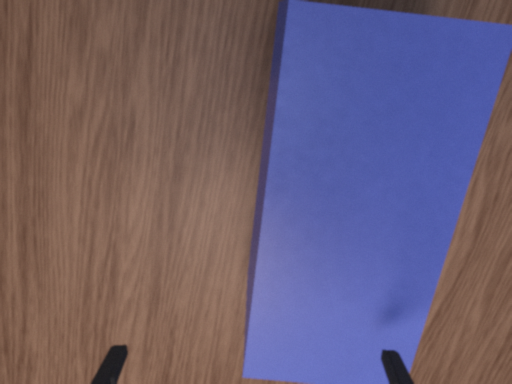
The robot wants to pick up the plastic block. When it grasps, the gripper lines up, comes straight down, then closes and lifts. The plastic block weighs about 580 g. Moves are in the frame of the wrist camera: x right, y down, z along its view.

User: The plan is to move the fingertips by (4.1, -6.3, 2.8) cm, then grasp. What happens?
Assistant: It's held firmly, and lifts cleanly.

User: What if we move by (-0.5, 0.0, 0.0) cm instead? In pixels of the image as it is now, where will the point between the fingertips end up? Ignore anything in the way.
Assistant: (239, 351)
